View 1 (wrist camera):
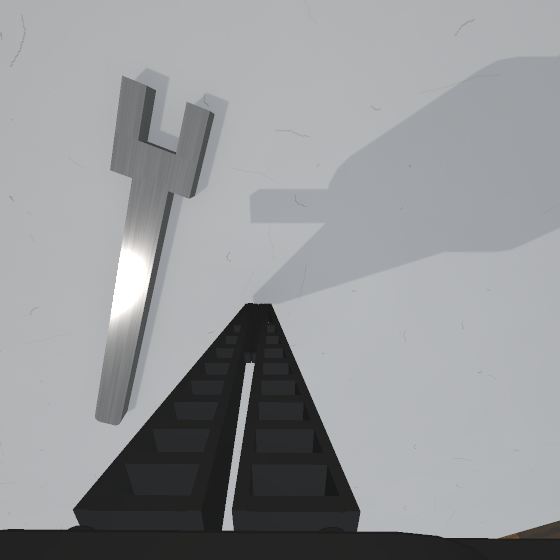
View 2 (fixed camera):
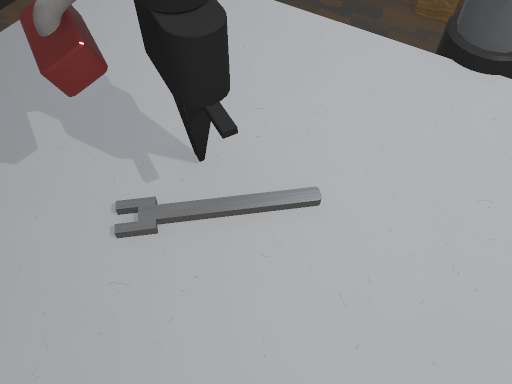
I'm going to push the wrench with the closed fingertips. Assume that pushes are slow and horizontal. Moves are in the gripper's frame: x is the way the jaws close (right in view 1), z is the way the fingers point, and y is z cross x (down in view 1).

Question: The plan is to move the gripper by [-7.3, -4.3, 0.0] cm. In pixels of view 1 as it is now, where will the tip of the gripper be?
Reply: [68, 210]

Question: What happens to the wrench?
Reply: It slides, and turns counterclockwise by about 25° (seen from above).

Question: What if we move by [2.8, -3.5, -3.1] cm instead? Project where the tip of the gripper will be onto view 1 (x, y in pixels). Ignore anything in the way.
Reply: [339, 254]

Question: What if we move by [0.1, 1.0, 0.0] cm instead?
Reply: [260, 325]
